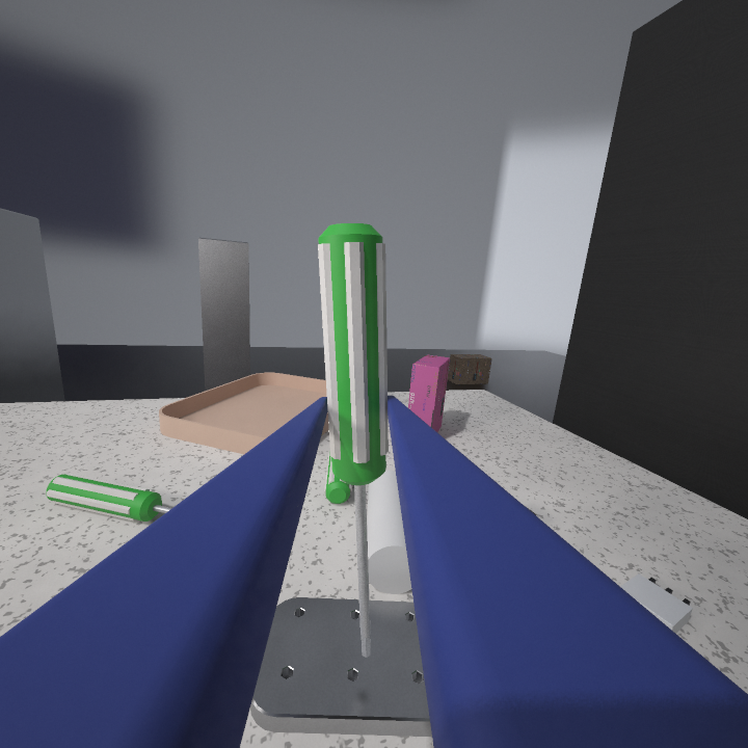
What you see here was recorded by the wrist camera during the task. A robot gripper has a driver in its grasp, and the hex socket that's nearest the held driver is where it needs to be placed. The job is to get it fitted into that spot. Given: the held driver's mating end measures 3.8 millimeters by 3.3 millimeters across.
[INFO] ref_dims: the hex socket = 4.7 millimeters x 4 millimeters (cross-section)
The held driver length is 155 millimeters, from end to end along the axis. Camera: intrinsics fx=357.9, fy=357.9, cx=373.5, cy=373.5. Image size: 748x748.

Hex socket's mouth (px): (352, 674)
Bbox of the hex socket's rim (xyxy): [347, 668, 357, 680]
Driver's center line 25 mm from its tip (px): (364, 601)
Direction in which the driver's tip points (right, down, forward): [0.02, 0.97, 0.26]
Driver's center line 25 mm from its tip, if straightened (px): (370, 600)
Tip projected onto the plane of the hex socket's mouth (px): (364, 675)
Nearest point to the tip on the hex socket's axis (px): (354, 652)
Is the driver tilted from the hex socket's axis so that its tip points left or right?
Right
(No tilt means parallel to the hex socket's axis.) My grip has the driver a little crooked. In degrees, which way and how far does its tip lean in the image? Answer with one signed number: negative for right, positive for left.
-5°
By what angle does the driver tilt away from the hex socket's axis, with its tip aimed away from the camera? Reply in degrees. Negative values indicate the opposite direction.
1
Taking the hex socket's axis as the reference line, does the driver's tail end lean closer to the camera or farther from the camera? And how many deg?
1° closer
